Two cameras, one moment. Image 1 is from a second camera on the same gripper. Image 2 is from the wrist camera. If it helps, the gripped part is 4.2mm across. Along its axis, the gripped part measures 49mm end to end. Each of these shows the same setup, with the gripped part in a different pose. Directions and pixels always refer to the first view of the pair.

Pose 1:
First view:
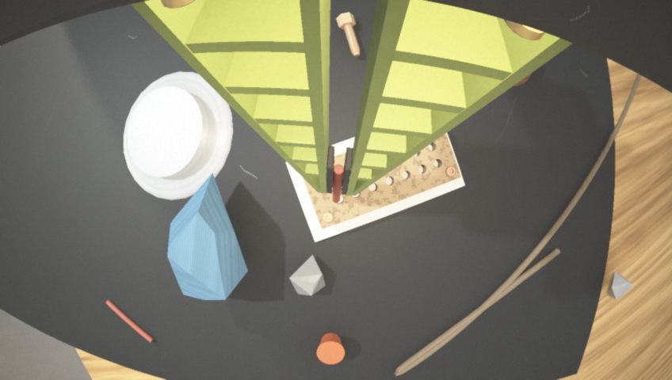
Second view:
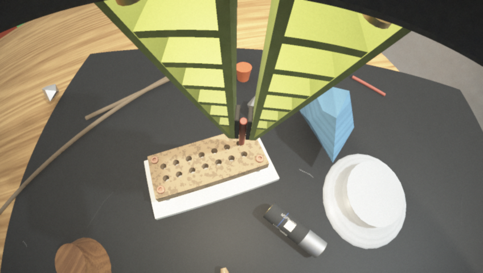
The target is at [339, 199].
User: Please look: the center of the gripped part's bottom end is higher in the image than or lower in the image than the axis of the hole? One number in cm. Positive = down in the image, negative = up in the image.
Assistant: -0.02
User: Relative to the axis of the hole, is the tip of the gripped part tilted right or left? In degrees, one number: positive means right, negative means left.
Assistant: -1
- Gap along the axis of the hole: 0.11 cm

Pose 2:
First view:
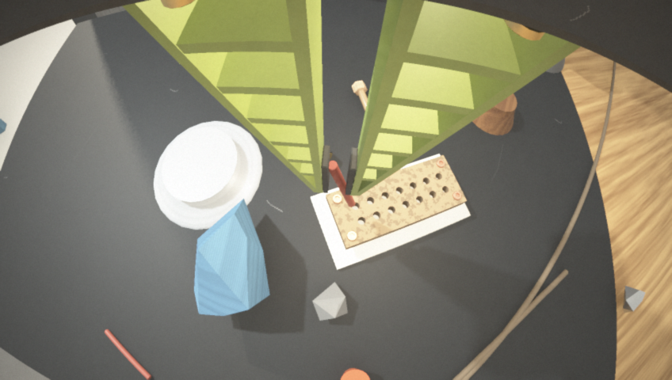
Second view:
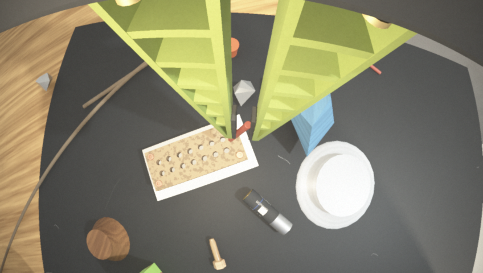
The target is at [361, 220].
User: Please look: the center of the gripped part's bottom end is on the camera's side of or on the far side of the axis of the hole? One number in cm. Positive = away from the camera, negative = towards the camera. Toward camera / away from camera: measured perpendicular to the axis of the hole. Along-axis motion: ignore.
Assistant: 0.10
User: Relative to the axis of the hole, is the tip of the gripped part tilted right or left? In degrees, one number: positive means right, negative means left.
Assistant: 13
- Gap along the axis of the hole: 2.10 cm
